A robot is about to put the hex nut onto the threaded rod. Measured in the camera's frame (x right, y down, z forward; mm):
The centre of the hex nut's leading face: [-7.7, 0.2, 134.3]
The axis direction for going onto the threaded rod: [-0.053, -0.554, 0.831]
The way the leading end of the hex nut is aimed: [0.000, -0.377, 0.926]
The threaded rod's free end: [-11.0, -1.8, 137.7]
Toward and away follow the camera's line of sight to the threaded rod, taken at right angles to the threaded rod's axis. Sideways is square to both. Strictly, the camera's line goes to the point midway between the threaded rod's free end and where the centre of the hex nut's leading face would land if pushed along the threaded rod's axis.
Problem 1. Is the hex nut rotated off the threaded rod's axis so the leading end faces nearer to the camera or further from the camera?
further
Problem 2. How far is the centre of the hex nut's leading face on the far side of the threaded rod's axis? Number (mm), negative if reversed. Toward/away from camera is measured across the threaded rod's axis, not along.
-0.4
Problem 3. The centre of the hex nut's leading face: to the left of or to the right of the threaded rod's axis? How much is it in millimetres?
3.1 mm right
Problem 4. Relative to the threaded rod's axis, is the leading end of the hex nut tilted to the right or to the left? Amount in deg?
3° right
